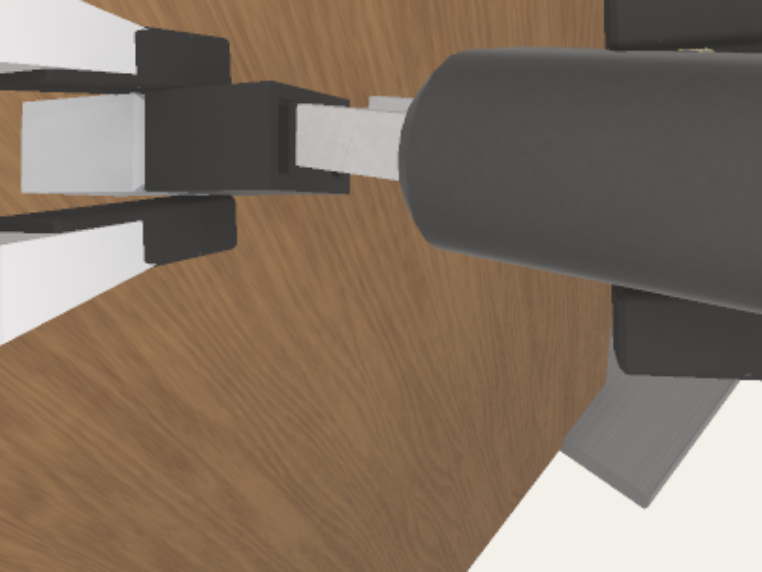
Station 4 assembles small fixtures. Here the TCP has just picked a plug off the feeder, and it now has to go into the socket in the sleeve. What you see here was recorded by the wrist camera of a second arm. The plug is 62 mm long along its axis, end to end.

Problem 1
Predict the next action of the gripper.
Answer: Swing the plug's back end 7.6° toward the top of the picture and 10.8° away from the viewer, pivoting on its tip. Roll it 9.9° clockwise, as seen from its back end. Move the plug 1.3 mm toward the bottom of the picture and 2.1 mm away from the viewer. Then guide it straight in.
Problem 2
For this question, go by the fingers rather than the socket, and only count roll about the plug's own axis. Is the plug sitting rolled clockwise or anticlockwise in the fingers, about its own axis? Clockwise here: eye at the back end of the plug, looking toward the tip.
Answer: anticlockwise
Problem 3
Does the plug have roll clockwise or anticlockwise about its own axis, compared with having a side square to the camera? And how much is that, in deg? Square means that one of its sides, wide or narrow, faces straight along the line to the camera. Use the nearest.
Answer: anticlockwise, 8.7°
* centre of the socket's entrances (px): [313, 141]
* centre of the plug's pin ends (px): [335, 128]
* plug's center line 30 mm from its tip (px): [624, 160]
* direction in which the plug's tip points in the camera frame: [-0.69, -0.13, 0.72]
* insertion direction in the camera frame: [-0.81, 0.01, 0.59]
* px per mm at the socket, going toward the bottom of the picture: 8.9
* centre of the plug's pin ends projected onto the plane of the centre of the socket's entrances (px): [304, 130]
